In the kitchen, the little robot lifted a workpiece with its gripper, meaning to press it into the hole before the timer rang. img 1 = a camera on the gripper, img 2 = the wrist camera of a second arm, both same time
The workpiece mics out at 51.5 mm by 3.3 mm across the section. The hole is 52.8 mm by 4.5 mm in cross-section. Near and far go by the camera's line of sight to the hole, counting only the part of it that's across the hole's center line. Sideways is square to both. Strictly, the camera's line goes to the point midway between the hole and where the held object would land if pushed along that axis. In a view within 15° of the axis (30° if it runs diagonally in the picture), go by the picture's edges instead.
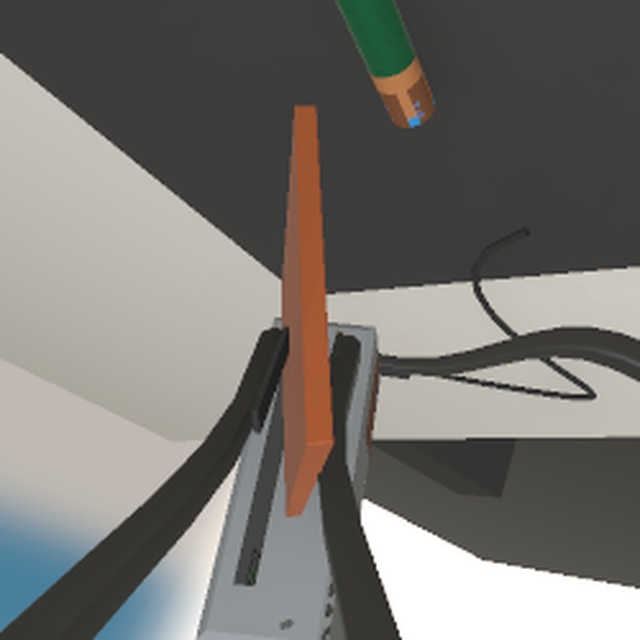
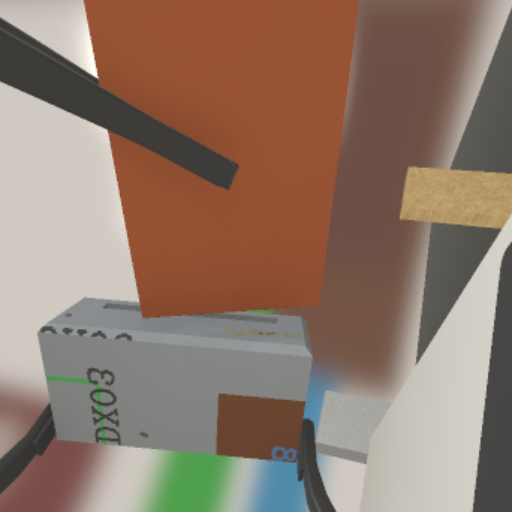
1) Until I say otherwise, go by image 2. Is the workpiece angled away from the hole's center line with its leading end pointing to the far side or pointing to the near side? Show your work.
If it were straight, the workpiece would be seen about 71° from end-on
It's seen about 60° from end-on
Its rear end leans 71 - 60 = 11° to the near side, so its leading end points to the far side
So: Far side

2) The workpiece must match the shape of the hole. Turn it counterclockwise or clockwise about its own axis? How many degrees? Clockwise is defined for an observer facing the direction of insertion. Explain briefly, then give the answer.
Across its leading end, its midline runs from (142, 315) to (317, 303)
Matched to the hole, that would run from (146, 305) to (320, 313)
So it's rolled about 13° counterclockwise
So: 13 deg clockwise

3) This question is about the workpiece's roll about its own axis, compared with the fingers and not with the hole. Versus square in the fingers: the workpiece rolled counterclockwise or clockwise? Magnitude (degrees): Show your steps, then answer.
Across its leading end, its midline runs from (142, 315) to (317, 303)
Square in the fingers, that would run from (146, 305) to (320, 313)
So it's rolled about 13° counterclockwise
So: 13 deg counterclockwise

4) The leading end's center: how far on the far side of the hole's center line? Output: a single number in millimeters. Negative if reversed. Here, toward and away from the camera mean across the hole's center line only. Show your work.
Image 2: leading end at (232, 309), hole at (190, 313)
Image 1: leading end at (290, 399), hole at (272, 457)
Let g be the gap along the axis, d the offset away from image 2's camera, and s the offset to the right in image 2
s ≈ 12.4 mm
In image 2 it looks 1.4 mm out along the axis: 0.94 g + 0.34 d - 0.02 s = 1.4
In image 1 it looks 10.1 mm across the axis (right is positive): -0.83 d + 0.56 s = 10.1
Solving: g = 3.1 mm, d = -3.8 mm
So: -3.8

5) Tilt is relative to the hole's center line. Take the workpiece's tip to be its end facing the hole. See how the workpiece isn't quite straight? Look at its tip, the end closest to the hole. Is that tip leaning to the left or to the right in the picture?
Right

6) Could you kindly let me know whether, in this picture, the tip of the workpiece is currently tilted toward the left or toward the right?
The tip is tilted toward the right.
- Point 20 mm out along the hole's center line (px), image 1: (255, 430)
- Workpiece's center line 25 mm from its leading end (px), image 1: (295, 365)
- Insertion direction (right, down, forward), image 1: [-0.04, 0.52, 0.85]
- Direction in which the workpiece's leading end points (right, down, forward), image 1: [-0.23, 0.45, 0.86]
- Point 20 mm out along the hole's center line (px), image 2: (190, 245)
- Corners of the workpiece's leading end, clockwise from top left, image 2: (143, 312), (315, 300), (319, 306), (142, 318)
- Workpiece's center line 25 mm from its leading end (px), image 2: (230, 224)
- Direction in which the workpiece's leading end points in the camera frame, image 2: [-0.01, 0.79, 0.61]
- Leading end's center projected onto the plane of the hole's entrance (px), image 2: (232, 319)
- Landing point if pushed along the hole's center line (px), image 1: (292, 403)

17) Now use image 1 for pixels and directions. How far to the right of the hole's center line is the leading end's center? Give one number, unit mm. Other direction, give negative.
9.3

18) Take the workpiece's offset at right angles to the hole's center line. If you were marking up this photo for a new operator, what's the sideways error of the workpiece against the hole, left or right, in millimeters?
Right, 9.3 mm
